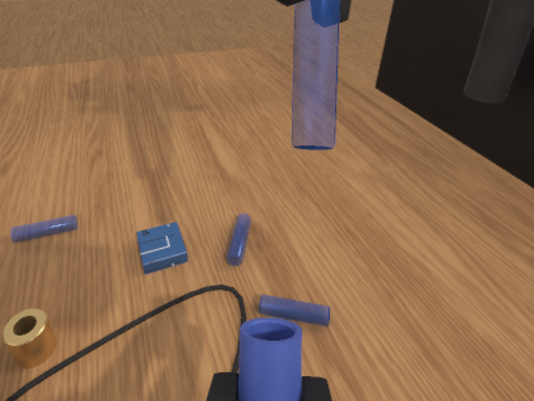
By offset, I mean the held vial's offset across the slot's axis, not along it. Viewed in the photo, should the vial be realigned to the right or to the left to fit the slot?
Left
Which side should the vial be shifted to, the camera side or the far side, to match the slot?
The far side, 8.1 mm.
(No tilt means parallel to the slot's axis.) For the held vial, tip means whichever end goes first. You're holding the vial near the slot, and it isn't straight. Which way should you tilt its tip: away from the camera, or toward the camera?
toward
